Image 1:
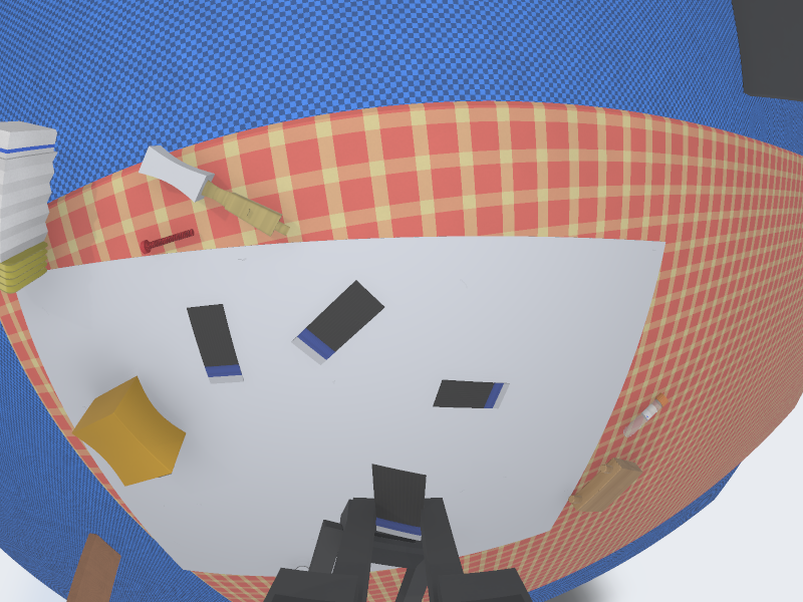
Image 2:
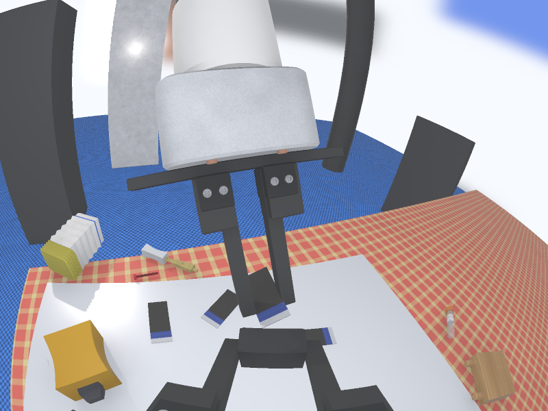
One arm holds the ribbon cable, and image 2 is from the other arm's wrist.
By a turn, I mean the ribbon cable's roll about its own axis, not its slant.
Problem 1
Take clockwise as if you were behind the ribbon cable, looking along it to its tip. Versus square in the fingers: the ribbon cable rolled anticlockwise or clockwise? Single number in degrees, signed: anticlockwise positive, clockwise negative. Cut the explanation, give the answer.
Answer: -16

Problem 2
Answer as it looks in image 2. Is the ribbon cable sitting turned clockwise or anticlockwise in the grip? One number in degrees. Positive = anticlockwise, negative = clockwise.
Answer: 16

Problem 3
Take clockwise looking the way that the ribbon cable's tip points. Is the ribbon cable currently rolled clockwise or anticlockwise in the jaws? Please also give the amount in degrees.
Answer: Clockwise, 16°
